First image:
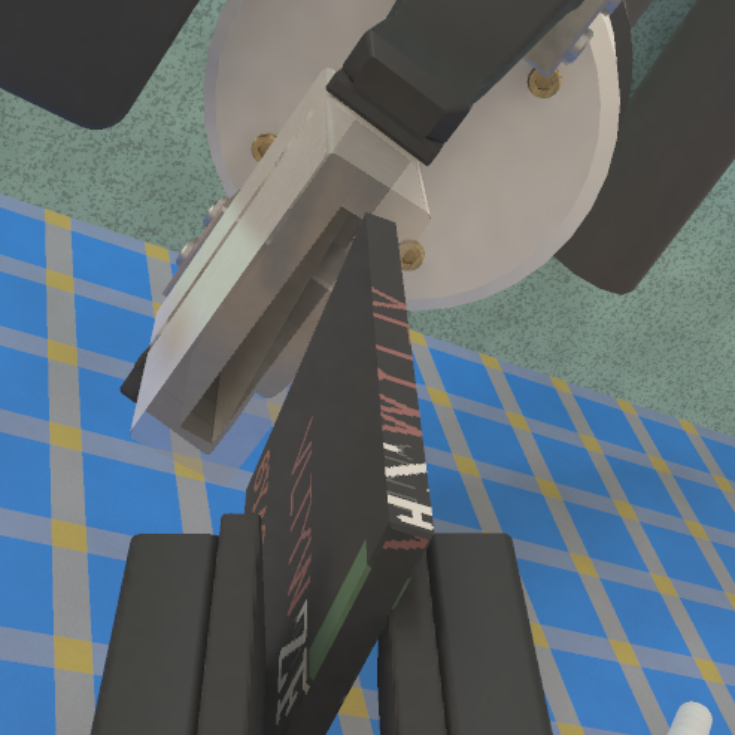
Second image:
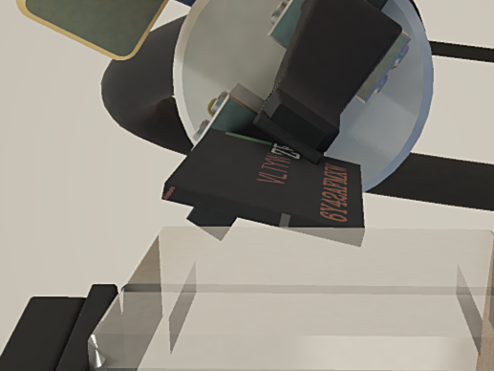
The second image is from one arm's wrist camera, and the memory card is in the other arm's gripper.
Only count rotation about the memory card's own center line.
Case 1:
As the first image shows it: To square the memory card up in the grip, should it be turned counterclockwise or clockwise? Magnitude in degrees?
Counterclockwise, 21°

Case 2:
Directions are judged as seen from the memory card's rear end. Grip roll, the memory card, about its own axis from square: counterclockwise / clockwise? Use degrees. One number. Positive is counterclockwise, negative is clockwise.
-21

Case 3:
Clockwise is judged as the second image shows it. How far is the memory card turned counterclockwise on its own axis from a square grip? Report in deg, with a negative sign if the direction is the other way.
21

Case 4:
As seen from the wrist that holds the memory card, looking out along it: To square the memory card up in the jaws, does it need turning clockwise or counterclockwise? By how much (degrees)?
Counterclockwise, 21°

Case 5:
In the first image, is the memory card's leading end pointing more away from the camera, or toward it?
Away
